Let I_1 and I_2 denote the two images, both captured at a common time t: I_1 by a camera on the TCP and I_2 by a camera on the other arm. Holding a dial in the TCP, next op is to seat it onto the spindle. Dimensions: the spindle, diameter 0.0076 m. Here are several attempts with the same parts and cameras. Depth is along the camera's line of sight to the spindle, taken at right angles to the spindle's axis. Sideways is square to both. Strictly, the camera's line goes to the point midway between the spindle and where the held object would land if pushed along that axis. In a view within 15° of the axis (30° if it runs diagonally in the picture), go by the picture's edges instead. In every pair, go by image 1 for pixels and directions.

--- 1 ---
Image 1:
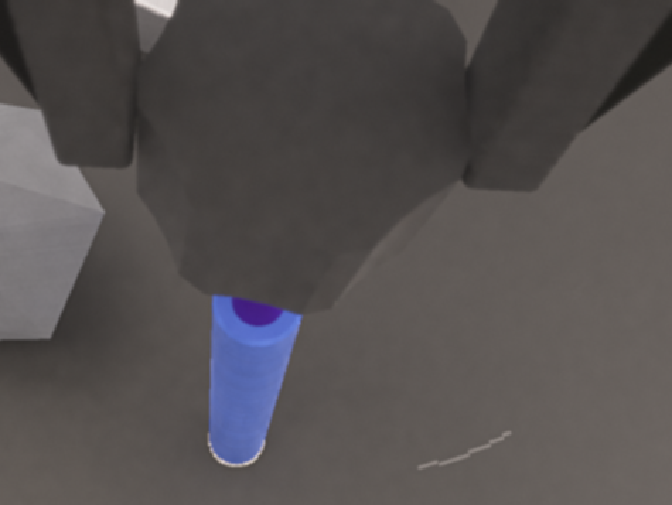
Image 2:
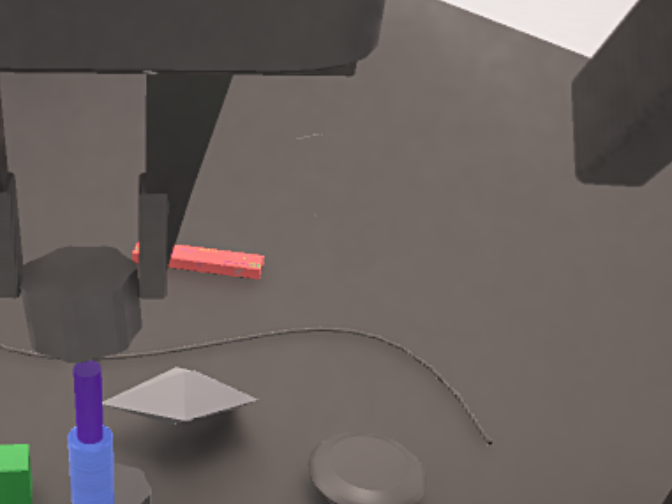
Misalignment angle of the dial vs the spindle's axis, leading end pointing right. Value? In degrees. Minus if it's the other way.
-5
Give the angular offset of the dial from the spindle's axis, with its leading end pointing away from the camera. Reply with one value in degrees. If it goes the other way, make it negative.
2
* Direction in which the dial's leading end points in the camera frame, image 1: [-0.07, 0.17, 0.98]

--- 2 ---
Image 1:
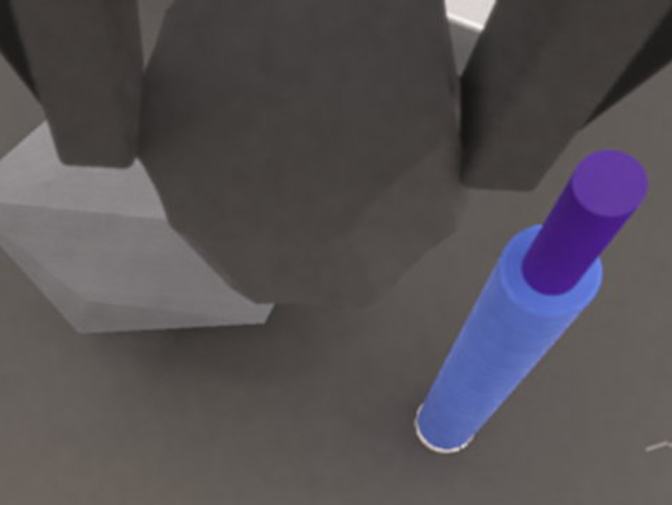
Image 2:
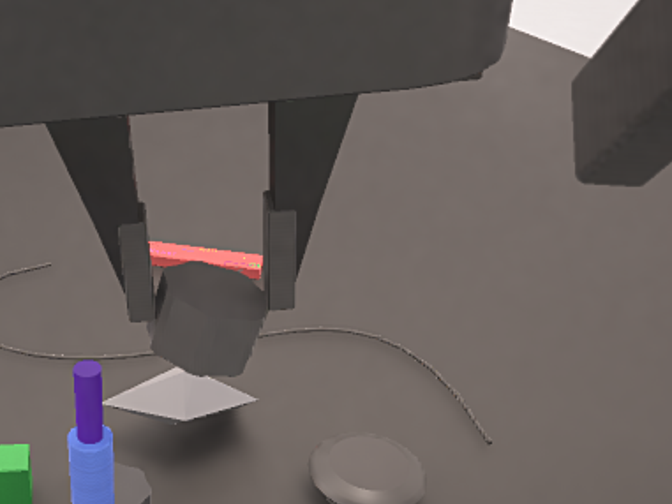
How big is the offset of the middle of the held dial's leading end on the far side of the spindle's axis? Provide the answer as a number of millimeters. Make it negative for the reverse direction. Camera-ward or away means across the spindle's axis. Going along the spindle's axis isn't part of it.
-11.7
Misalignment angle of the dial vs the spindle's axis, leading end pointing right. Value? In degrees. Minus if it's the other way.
12
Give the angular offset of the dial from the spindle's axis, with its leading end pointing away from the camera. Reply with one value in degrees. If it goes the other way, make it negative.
6
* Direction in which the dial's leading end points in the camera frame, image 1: [0.35, 0.18, 0.92]

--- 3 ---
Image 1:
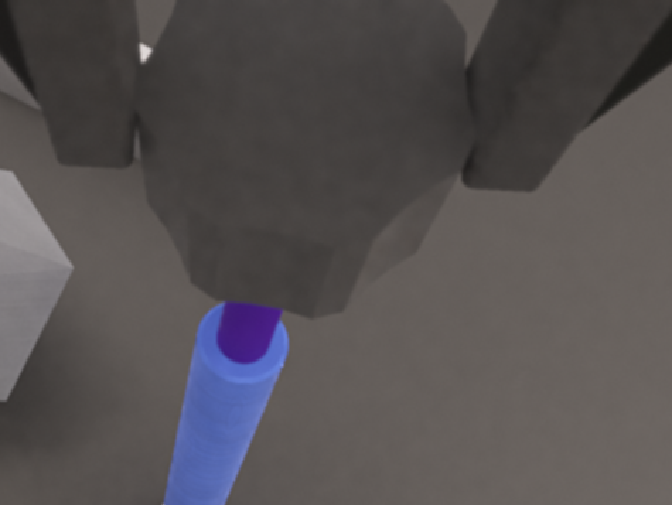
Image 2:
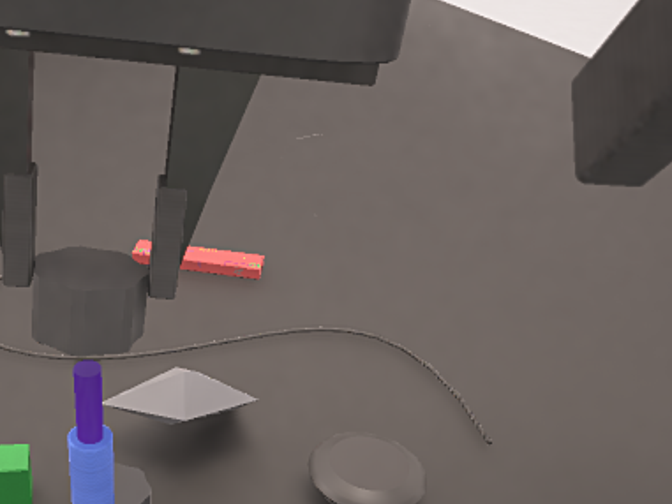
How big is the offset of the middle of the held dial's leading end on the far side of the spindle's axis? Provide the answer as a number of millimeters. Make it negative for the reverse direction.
0.0
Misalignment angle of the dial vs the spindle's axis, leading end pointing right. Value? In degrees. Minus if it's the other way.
3
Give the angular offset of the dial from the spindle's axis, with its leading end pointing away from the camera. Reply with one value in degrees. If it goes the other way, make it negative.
9
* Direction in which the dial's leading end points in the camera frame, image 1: [0.01, 0.22, 0.98]

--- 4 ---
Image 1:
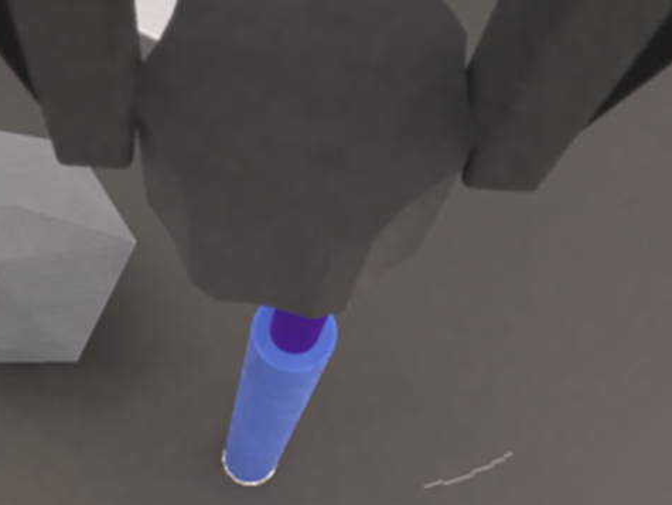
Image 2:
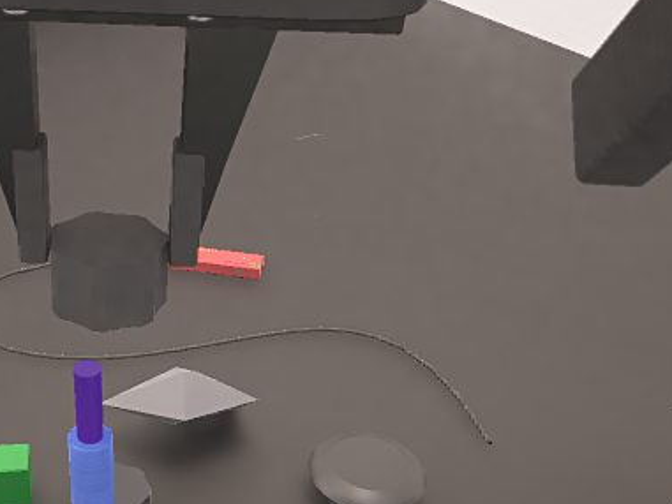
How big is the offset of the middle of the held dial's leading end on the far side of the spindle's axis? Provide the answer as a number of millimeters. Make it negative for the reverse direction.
-1.9
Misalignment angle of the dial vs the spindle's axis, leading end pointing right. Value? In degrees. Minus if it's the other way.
1
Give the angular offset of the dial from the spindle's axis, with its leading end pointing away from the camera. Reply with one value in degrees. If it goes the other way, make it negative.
1
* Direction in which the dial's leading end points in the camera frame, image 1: [0.01, 0.22, 0.98]

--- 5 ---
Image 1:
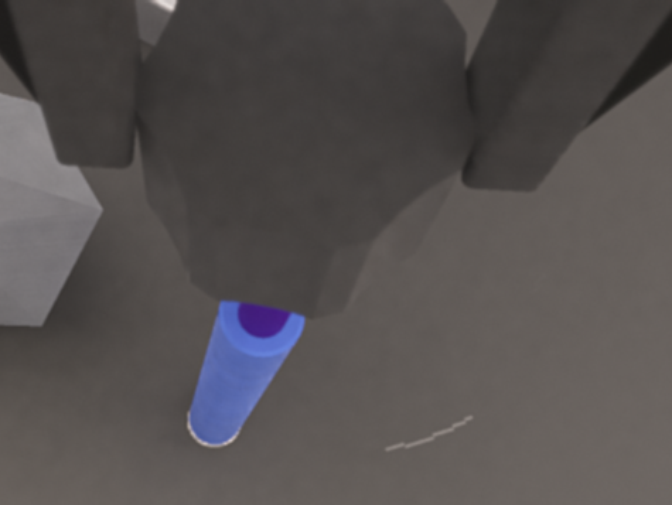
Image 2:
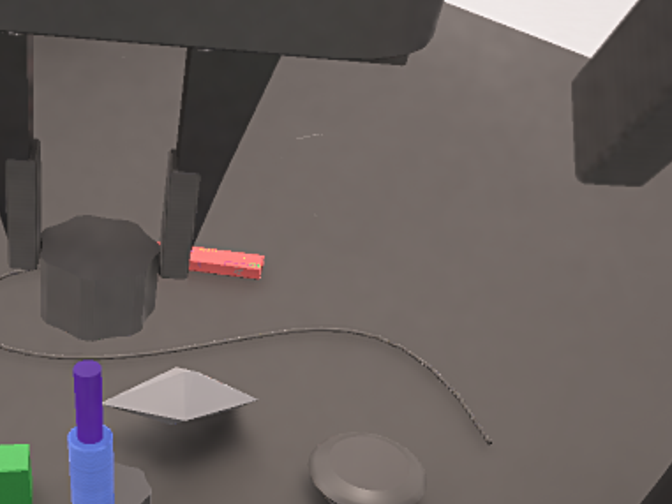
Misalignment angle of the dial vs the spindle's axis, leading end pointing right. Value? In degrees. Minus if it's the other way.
5
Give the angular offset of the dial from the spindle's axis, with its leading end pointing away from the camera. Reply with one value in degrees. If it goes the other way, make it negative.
-2
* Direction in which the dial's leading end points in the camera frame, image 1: [0.01, 0.22, 0.98]
